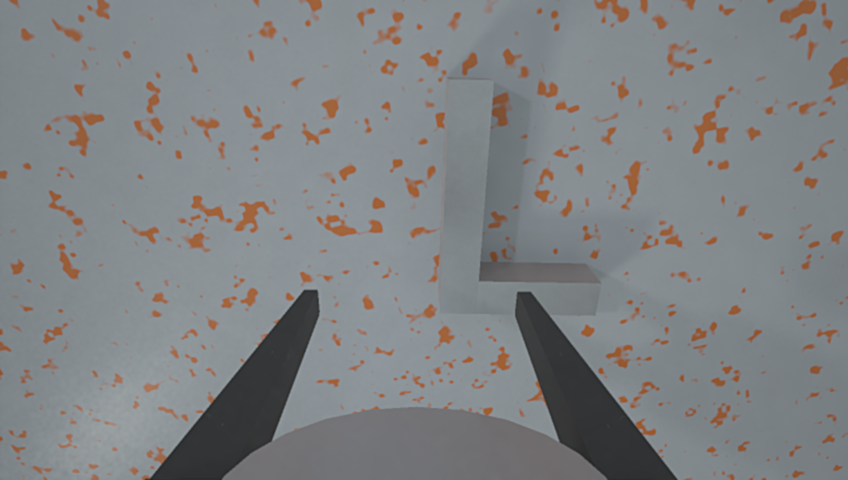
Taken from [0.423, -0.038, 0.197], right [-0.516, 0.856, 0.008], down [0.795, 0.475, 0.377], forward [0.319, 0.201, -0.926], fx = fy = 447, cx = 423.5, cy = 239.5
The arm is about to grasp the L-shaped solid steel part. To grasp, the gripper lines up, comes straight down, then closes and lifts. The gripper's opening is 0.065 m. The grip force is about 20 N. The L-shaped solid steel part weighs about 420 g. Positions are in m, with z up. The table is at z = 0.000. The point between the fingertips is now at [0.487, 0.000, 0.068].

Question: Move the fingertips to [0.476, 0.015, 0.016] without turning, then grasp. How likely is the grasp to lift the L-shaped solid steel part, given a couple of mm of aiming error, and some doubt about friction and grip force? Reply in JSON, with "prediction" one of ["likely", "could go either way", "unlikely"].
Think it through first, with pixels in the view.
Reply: Open fingertips: [386, 238] and [535, 240]
Their height above the table: 0.016 m
Way in: clear.
The fingers overlap it by 0.005 m from their tips.
Width at the pads: 0.016 m
Once gripped, the pads press on it head-on.
Weight: about 420 g
Center of mass: [488, 233], 0.013 m horizontally from the middle of where it's gripped
The pads can hold that.
Answer: {"prediction": "likely"}

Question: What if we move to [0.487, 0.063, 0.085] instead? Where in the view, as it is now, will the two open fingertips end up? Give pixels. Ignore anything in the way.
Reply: [485, 416] and [685, 417]

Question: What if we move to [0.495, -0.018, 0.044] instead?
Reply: [278, 264] and [451, 266]

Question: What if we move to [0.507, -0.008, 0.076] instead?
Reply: [264, 350] and [465, 351]

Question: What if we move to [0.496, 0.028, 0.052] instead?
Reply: [384, 331] and [554, 332]
